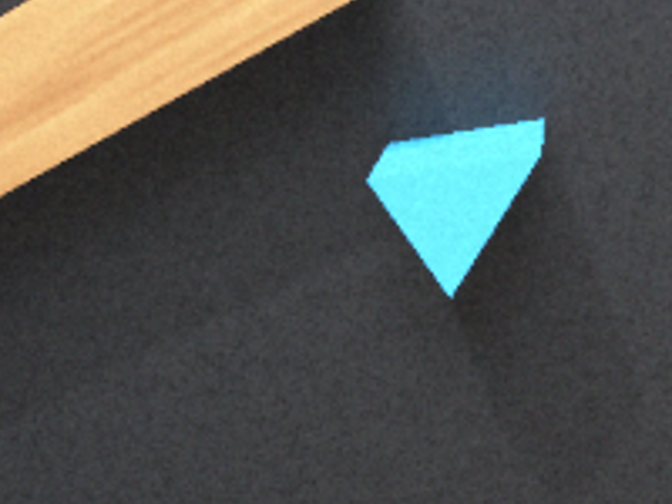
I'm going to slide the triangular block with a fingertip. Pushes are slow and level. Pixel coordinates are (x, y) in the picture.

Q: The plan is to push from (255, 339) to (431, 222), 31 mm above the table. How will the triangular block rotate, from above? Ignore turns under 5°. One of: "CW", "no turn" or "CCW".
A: no turn
